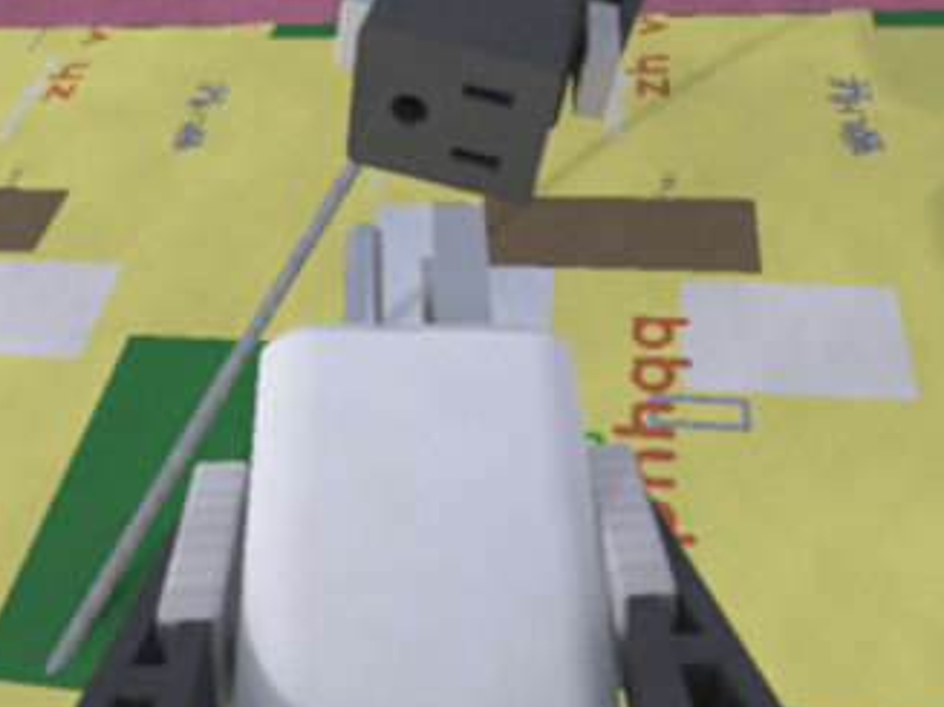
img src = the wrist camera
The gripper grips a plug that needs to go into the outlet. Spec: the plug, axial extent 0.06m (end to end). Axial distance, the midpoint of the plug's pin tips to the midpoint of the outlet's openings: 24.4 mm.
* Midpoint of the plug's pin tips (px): [410, 231]
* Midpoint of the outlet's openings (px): [447, 119]
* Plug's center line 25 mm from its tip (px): [415, 430]
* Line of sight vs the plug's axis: 59 degrees
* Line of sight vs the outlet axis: 43 degrees
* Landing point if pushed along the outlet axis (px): [452, 109]
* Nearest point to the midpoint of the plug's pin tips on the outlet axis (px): [405, 242]
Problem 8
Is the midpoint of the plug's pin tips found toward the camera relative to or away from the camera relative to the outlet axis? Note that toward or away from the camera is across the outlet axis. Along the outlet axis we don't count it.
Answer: Toward
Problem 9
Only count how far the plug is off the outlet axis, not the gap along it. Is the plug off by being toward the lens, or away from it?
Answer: Toward the lens, 2.2 mm.
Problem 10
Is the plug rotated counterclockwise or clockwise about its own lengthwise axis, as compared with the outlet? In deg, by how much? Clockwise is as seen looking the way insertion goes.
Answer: Clockwise, 1 degree
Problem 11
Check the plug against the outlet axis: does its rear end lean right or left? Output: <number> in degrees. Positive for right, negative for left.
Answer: 18
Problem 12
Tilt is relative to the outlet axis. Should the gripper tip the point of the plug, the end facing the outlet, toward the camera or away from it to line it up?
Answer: Away from it
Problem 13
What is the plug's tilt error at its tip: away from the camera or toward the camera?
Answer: The tip is off by 8° toward the camera.
